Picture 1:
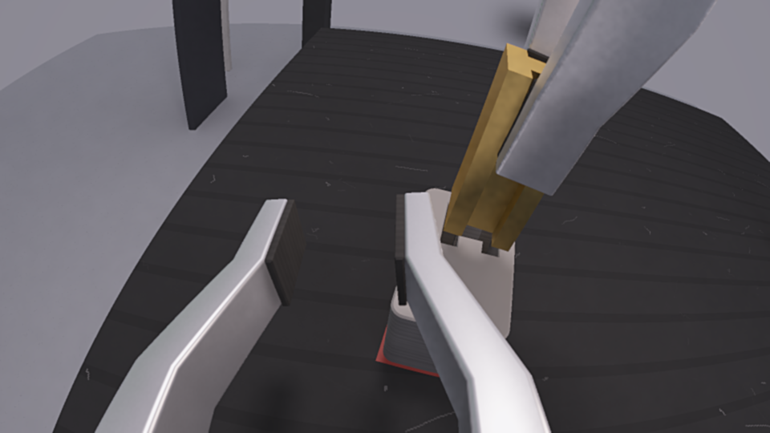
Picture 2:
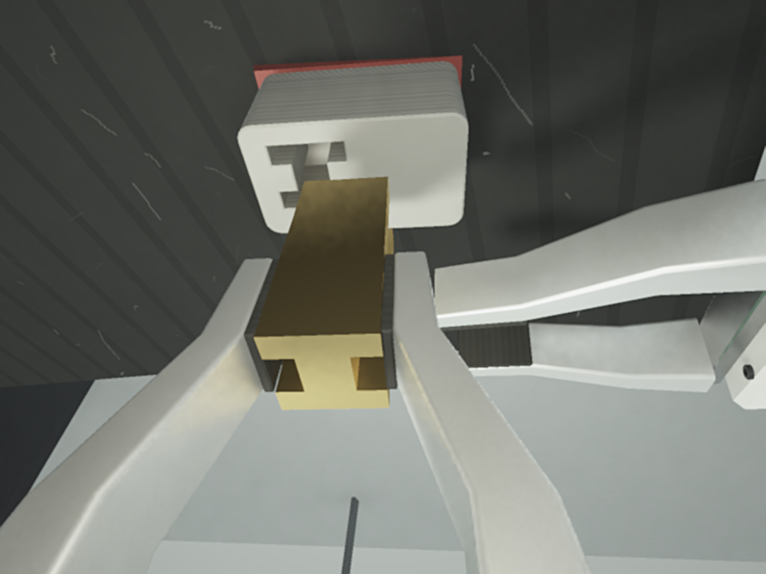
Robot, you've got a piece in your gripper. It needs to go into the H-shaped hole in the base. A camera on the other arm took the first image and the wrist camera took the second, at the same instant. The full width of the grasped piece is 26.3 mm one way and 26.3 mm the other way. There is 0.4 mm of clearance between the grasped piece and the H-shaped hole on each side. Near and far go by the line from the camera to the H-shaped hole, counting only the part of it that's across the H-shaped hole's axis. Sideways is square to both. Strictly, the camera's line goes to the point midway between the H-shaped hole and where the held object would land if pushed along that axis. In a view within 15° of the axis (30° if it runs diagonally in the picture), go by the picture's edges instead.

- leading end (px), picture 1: (479, 217)
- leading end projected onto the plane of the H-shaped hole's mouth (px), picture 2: (355, 177)

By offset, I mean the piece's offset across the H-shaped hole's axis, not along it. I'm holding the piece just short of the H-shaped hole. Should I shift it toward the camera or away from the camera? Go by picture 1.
I should shift it away from the camera.

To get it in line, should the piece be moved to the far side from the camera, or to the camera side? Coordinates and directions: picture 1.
To the far side from the camera, 15.8 mm.

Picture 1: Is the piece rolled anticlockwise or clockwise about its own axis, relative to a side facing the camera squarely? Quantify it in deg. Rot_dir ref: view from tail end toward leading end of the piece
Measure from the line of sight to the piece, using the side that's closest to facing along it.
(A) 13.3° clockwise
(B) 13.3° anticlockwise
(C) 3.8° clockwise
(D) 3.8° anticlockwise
B
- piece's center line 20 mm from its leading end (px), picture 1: (497, 180)
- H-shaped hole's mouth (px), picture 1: (472, 228)
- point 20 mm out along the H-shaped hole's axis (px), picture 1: (483, 196)
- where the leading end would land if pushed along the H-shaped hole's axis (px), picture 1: (466, 252)
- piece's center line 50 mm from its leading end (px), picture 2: (334, 324)
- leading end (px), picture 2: (351, 214)
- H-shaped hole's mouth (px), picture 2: (312, 177)

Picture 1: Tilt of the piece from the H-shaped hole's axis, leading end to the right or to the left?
left

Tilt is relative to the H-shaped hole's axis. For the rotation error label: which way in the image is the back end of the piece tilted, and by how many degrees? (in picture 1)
Right, 5.7°
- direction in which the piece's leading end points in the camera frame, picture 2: [0.03, -0.66, 0.75]
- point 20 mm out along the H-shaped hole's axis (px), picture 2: (304, 212)
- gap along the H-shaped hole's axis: 21.3 mm
